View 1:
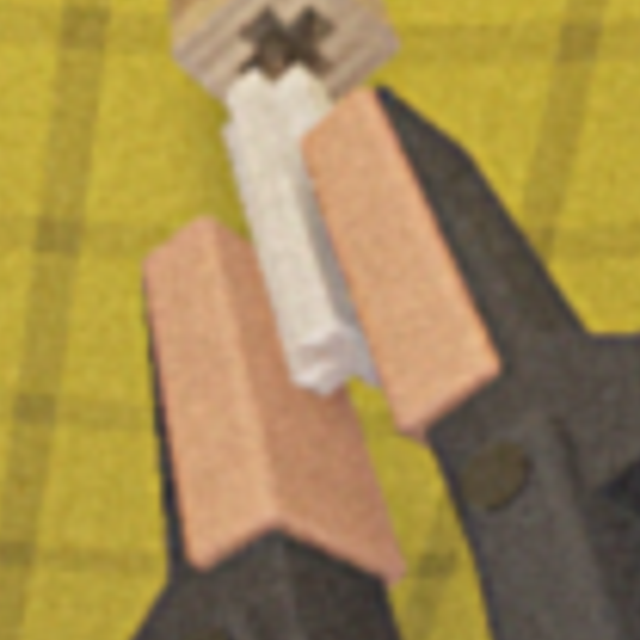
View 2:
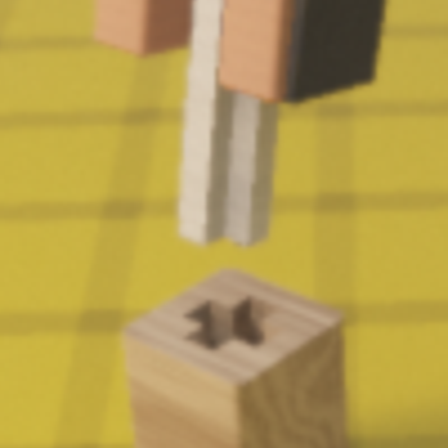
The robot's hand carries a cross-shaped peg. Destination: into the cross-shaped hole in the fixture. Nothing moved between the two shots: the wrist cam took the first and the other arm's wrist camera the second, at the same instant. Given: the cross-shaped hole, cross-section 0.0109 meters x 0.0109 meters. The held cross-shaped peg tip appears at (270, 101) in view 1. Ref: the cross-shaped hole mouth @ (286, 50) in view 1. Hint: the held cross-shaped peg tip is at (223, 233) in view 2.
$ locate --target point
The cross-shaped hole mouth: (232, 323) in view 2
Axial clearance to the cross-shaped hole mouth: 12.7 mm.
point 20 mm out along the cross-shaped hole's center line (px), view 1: (305, 138)
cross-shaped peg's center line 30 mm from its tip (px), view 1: (337, 298)
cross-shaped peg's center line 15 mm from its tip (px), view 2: (233, 97)
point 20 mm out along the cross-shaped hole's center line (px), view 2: (221, 159)
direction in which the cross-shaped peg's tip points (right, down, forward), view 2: [-0.12, 0.93, 0.36]
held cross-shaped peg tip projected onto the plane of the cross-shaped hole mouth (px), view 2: (230, 336)
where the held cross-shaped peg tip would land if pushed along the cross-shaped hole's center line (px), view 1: (261, 49)
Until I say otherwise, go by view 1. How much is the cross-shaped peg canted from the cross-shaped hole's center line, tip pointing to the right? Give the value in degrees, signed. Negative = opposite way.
-4.9
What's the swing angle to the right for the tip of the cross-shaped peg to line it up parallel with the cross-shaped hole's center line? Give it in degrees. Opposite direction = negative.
4.9
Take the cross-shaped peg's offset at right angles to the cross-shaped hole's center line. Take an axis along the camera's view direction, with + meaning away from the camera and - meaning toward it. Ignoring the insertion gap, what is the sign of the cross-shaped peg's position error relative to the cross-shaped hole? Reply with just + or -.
-
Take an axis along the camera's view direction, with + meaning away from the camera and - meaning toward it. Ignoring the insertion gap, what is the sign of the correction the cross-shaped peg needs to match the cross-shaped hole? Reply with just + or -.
+
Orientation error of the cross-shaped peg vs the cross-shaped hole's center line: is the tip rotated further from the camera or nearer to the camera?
nearer
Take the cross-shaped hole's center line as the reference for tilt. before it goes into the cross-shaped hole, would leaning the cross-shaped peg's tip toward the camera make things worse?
yes
